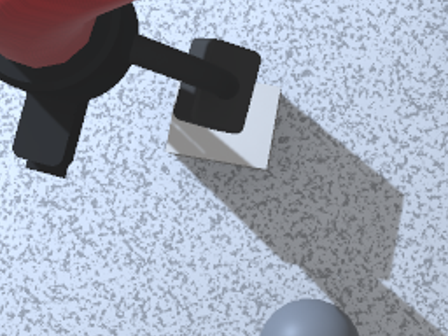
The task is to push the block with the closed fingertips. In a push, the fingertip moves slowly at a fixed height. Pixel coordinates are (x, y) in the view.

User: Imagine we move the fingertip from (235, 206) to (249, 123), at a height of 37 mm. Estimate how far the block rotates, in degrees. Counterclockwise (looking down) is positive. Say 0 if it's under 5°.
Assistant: 34
